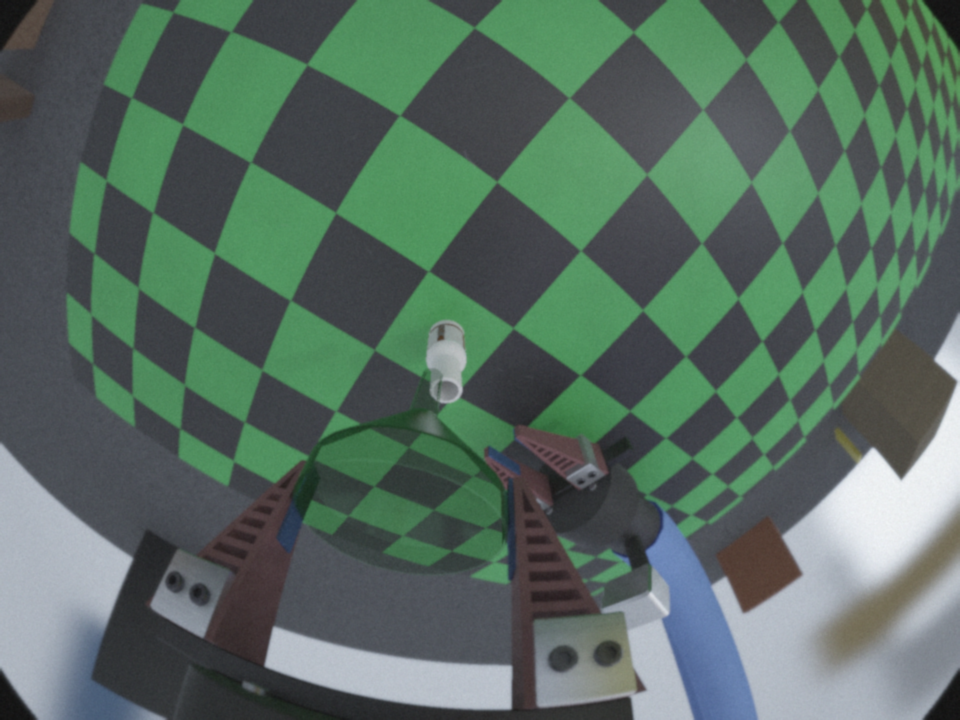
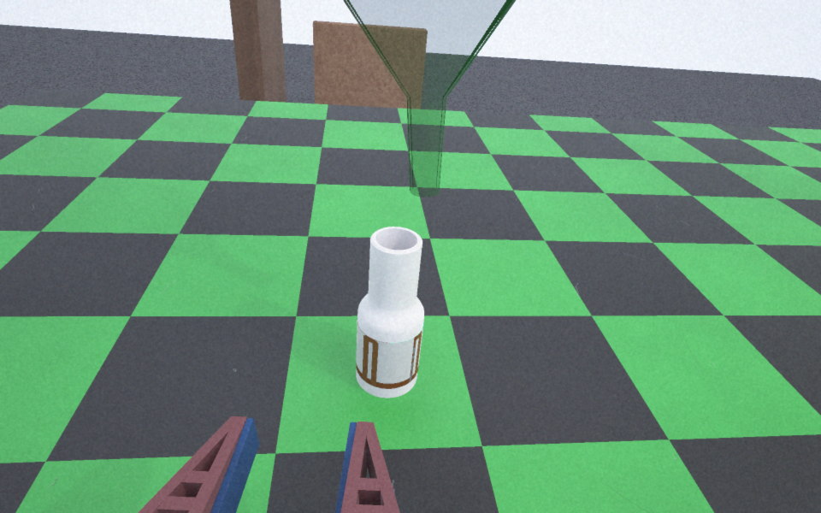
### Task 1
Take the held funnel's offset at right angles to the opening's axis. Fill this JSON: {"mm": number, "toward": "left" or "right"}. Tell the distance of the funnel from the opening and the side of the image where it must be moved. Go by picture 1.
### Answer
{"mm": 6, "toward": "right"}
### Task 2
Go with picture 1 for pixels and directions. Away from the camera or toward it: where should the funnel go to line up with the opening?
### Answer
Away from it
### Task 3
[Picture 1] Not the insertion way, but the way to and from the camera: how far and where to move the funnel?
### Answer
13 mm farther from the camera
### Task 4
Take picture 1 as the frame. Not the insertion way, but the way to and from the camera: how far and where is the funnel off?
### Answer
13 mm too close to the camera
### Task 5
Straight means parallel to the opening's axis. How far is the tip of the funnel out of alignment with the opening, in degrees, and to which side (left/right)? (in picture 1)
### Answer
6.1 degrees, right
